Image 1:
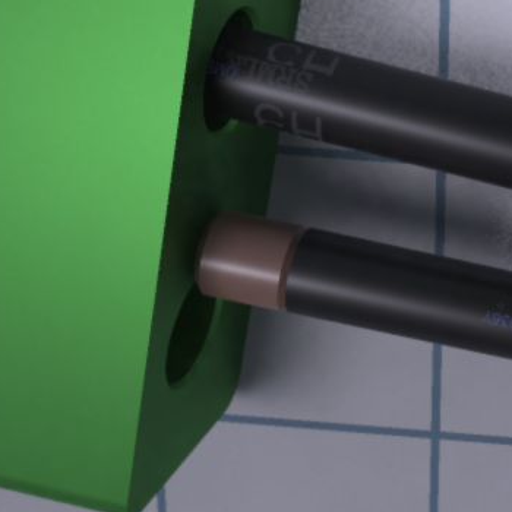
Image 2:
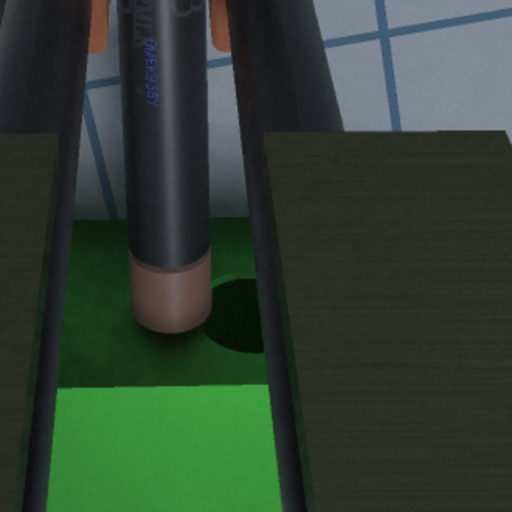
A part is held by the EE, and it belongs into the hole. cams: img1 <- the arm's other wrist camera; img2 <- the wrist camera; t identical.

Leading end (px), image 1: (209, 250)
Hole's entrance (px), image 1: (196, 327)
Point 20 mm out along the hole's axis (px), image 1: (344, 364)
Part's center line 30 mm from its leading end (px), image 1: (439, 299)
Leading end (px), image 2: (171, 311)
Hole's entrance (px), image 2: (252, 310)
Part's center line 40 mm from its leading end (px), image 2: (163, 58)
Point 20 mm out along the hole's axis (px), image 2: (255, 192)
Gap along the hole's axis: 0.3 mm
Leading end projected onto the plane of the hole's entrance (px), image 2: (171, 312)
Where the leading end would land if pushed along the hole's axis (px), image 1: (207, 249)
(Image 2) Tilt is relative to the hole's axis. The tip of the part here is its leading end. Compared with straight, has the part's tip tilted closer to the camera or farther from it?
Closer to the camera.
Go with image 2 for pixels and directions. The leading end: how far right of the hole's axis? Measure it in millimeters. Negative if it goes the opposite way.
-11.2
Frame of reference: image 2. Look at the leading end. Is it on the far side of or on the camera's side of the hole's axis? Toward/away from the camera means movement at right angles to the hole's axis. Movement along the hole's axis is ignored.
Camera's side
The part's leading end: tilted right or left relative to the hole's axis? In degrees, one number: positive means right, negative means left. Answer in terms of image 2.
+1
